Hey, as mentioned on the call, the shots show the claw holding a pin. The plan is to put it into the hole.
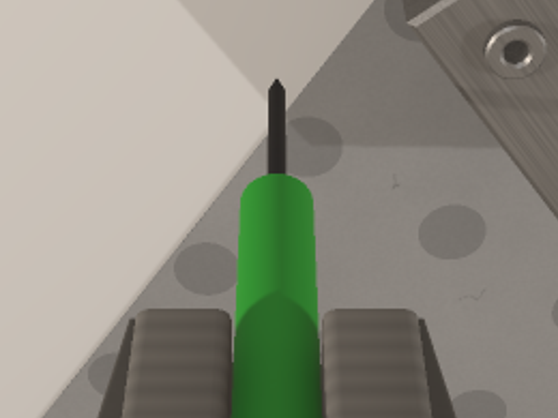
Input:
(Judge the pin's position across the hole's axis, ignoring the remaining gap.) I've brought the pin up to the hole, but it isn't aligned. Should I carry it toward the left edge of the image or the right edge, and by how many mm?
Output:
The right edge, 33 mm
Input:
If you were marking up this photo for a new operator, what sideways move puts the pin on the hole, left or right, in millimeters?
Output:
Right, 33 mm
